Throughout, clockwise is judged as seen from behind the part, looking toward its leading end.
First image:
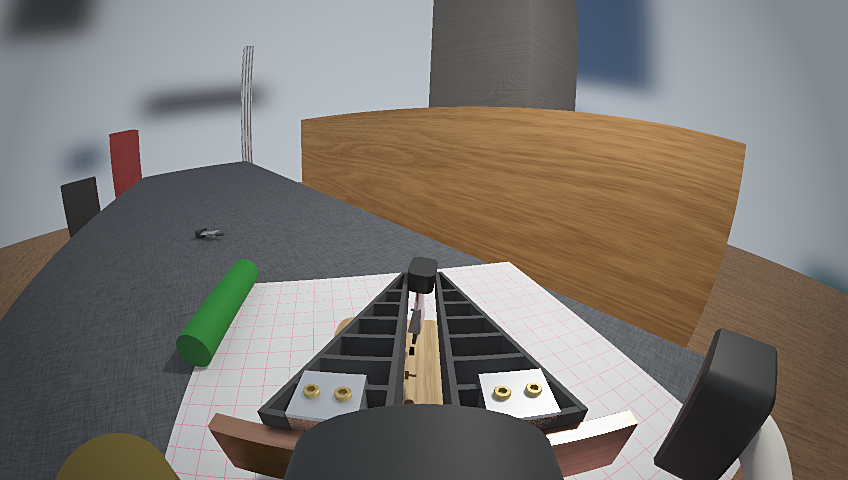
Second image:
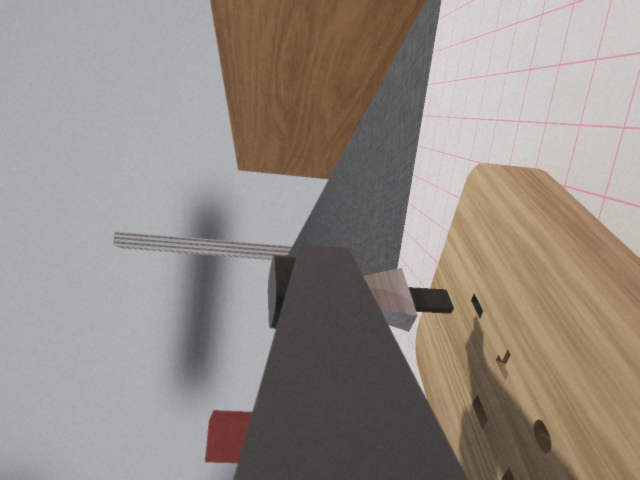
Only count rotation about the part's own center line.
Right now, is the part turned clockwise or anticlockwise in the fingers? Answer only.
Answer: clockwise
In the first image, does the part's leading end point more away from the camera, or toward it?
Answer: away
